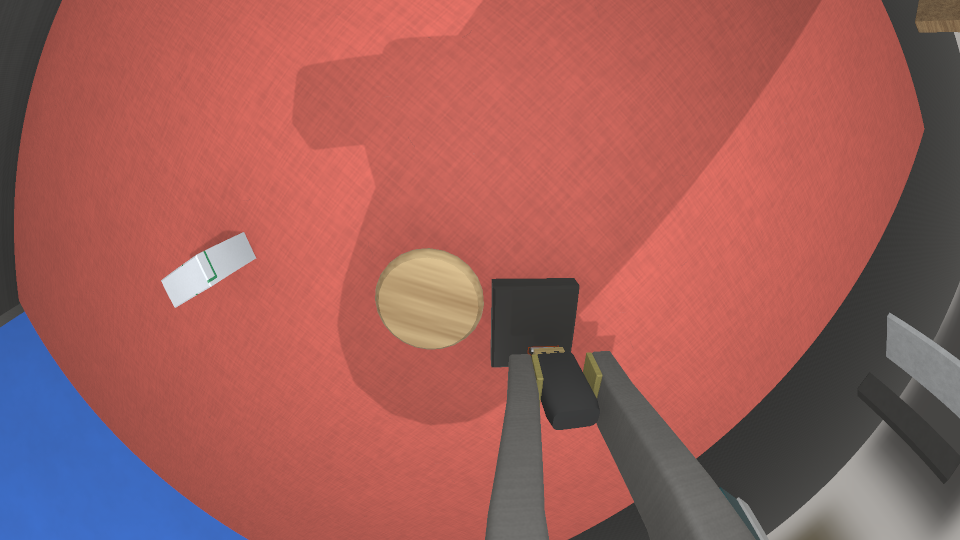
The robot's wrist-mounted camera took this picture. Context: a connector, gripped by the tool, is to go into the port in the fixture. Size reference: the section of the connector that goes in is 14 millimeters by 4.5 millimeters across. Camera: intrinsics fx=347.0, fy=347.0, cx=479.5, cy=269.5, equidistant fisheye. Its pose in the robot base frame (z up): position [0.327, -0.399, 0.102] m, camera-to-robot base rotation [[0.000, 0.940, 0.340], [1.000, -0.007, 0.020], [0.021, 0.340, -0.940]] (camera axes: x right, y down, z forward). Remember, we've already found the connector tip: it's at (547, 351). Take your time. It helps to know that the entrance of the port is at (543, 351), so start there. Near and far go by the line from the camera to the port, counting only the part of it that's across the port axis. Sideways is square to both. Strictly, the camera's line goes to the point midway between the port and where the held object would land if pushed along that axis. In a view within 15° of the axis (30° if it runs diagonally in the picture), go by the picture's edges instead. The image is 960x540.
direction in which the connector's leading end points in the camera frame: [-0.06, -0.33, 0.94]
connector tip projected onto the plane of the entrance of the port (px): (545, 346)
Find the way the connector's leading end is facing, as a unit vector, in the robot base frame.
[0.01, -0.04, -1.00]
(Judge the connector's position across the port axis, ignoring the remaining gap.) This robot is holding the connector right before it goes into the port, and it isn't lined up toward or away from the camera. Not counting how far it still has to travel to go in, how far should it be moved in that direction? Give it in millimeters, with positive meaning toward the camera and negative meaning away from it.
-2 mm
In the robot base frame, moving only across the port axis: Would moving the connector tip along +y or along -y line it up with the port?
-y
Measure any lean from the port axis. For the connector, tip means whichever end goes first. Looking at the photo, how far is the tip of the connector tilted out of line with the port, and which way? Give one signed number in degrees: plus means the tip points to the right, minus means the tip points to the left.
-2°
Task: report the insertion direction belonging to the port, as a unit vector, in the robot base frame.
[0.00, 0.00, -1.00]
